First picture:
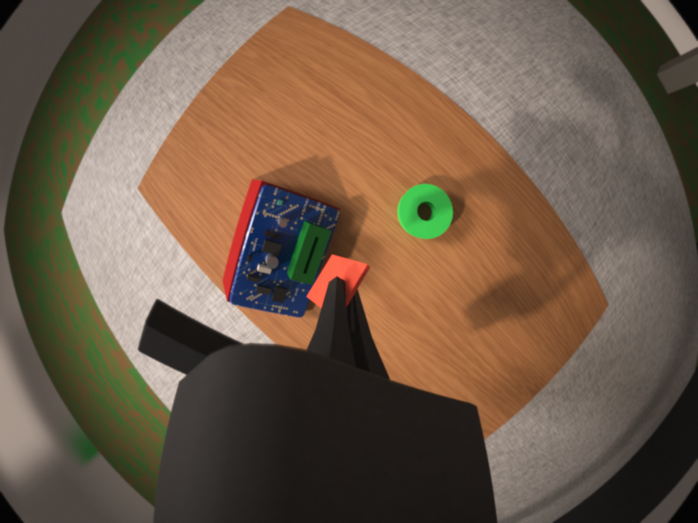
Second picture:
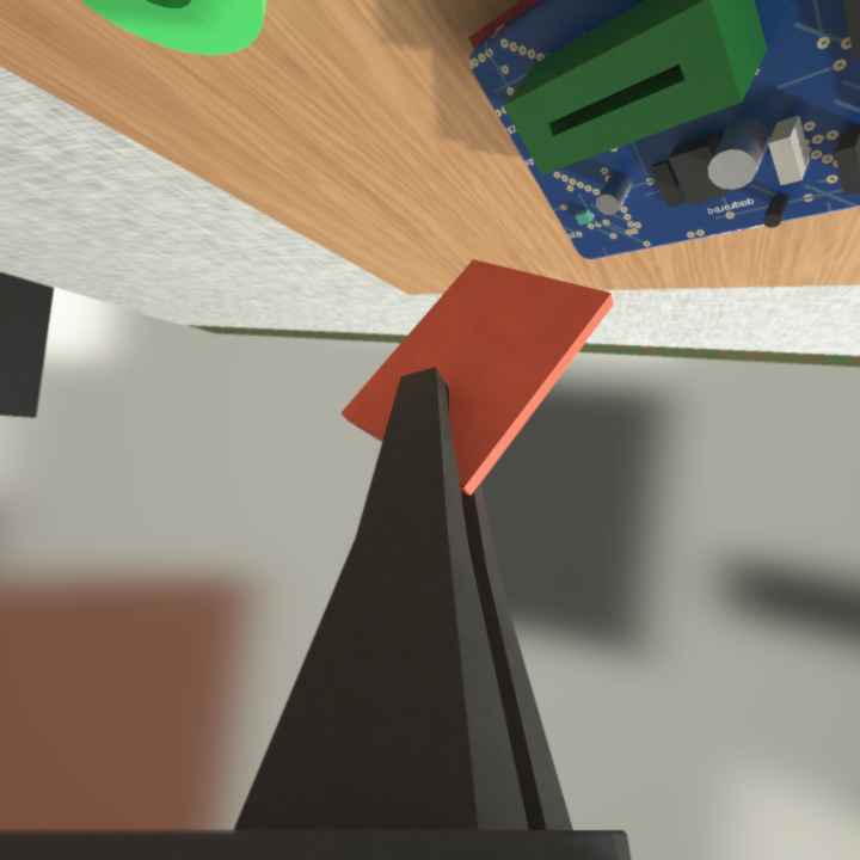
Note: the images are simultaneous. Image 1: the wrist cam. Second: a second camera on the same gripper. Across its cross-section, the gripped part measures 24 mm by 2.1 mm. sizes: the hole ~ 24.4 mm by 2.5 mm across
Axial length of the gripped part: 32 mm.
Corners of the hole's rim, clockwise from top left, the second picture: [546, 124], [679, 63], [685, 80], [552, 136]

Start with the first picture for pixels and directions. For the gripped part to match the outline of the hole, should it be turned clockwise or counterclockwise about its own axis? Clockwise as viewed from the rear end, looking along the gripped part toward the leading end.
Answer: Counterclockwise
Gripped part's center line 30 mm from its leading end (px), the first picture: [350, 291]
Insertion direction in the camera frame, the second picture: [0.49, -0.80, 0.35]
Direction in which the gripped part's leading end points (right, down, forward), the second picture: [0.61, -0.76, 0.24]
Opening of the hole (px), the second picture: [608, 104]
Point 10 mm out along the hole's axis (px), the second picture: [585, 141]
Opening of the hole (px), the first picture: [311, 255]
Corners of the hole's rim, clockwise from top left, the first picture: [315, 236], [319, 237], [306, 274], [302, 273]

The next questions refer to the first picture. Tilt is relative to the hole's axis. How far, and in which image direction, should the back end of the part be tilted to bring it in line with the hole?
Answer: 5° to the left
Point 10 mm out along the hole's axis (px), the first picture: [315, 260]
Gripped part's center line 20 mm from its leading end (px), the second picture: [454, 382]
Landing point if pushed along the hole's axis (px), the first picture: [303, 256]

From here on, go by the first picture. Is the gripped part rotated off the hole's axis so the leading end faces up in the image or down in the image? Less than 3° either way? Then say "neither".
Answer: Down

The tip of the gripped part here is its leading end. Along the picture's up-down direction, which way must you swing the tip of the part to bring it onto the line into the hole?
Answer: Upward
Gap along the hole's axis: 36 mm
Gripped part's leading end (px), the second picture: [538, 279]
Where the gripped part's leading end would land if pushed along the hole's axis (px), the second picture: [629, 125]
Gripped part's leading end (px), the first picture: [320, 276]

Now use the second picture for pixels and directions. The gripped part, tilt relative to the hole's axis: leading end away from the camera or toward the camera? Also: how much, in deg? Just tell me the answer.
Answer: Toward, 7°

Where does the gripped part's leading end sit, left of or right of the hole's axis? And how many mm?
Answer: Right, 5 mm
